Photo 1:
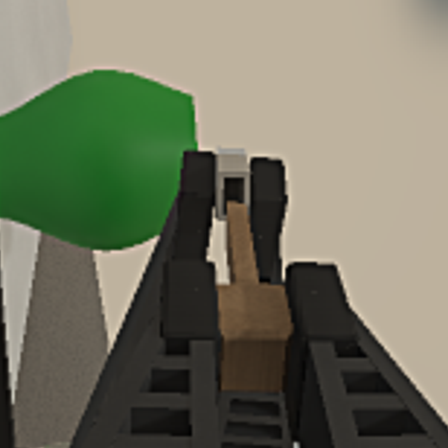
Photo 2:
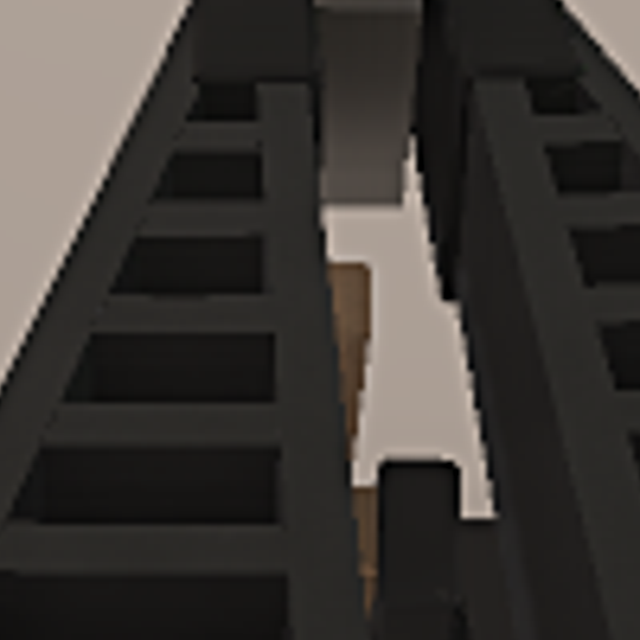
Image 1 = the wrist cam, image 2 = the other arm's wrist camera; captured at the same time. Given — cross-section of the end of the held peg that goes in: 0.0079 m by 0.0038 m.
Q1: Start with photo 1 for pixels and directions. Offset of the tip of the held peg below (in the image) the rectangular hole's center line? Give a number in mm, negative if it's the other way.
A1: 0
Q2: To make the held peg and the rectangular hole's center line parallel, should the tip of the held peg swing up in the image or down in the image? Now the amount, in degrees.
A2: down, 11.8°
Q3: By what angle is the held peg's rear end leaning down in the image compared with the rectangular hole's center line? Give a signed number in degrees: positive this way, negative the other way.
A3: 11.8
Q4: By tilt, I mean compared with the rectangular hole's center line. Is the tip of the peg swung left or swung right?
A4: It's swung left.
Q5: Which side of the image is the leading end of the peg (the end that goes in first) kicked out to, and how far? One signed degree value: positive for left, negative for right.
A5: 1.7°
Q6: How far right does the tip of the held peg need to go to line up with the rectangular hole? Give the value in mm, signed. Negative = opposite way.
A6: 0
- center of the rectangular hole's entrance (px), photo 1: (233, 196)
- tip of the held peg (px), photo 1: (235, 221)
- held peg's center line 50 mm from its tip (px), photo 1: (252, 357)
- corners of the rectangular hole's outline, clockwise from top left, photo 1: (223, 176), (244, 177), (243, 216), (222, 215)
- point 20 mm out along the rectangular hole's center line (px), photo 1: (236, 215)
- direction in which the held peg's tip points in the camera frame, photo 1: [0.04, -0.30, 0.95]
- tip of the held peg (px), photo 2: (349, 296)
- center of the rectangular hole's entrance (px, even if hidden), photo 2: (356, 145)
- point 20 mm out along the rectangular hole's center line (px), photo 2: (348, 270)
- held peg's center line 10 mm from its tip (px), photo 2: (341, 366)
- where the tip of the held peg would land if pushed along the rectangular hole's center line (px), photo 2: (359, 147)
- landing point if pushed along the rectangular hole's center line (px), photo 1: (232, 197)
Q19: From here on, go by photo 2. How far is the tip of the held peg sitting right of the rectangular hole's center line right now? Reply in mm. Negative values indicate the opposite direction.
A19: 0
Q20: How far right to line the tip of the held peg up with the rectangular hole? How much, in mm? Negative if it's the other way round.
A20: 0
